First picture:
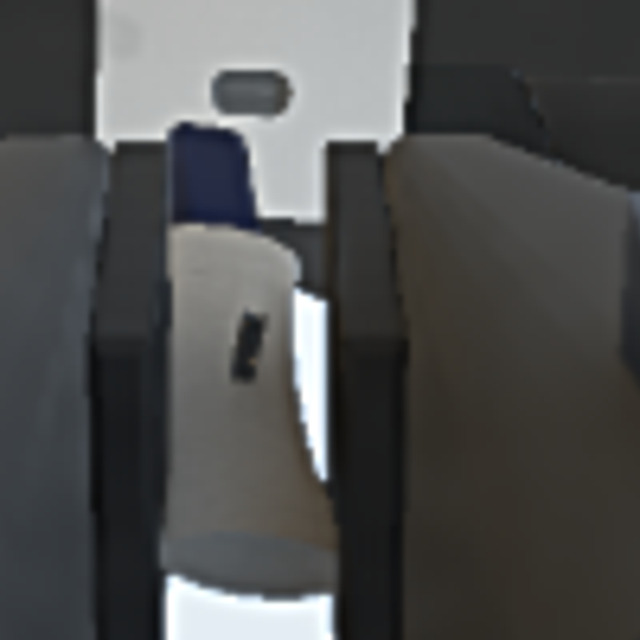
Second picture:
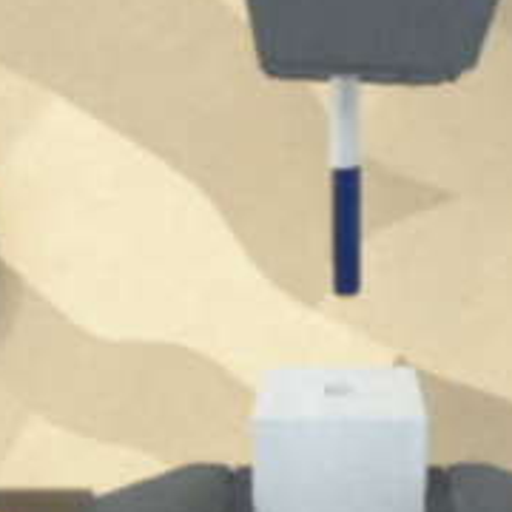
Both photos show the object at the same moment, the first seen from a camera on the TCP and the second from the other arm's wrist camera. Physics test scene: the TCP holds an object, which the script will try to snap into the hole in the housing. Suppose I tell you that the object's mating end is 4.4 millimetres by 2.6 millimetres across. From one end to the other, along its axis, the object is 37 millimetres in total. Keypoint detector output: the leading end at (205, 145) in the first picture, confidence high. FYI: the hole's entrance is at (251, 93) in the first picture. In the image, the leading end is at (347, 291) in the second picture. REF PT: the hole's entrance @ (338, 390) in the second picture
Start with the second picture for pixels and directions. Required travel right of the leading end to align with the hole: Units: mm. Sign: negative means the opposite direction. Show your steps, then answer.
Leading end at (347, 291), hole at (338, 390)
Gap along the axis ≈ 9.1 mm
Pushed straight in, it lands at (346, 382)
Its miss has a component of 8.0 px right
Scale that way ≈ 10.23 px/mm
Offset = 8.0 / 10.23 = 0.8 mm
So: -0.8
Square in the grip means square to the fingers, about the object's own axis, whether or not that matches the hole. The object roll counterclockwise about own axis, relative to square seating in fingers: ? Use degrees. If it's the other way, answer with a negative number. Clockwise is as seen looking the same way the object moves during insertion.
-11
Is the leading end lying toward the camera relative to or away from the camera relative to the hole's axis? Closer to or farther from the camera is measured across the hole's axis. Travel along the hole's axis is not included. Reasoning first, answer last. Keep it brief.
The second picture: leading end at (347, 291), hole at (338, 390)
The first picture: leading end at (205, 145), hole at (251, 93)
Let g be the gap along the axis, d the offset away from the second picture's camera, and s the offset to the right in the second picture
s ≈ 0.8 mm
In the second picture it looks 9.5 mm out along the axis: 0.96 g + 0.28 d = 9.5
In the first picture it looks -2.7 mm across the axis (right is positive): -0.99 d + 0.15 s = -2.7
Solving: g = 9.1 mm, d = 2.8 mm
So: away
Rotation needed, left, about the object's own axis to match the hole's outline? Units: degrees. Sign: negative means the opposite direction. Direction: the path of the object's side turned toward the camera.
-8
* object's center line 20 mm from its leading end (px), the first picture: (228, 337)
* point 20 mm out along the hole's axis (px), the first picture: (267, 257)
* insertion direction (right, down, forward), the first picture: [-0.04, -0.37, 0.93]
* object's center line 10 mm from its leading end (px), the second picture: (346, 186)
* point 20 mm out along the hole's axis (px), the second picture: (338, 178)
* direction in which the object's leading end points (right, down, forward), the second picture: [0.01, 0.94, 0.33]
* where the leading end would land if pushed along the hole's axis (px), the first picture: (201, 78)
